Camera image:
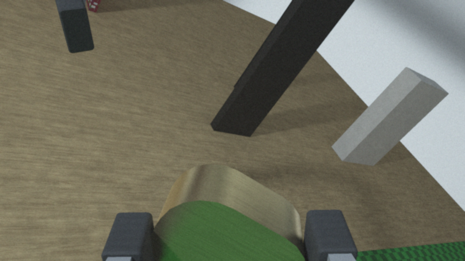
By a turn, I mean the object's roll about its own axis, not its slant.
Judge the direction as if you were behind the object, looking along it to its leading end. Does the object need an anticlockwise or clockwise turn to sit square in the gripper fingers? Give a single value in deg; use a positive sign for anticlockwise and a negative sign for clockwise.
32

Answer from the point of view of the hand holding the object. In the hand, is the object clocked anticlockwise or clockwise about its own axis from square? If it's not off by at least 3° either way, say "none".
clockwise

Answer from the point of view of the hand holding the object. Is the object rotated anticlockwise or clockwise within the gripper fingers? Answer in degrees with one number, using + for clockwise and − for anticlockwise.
32
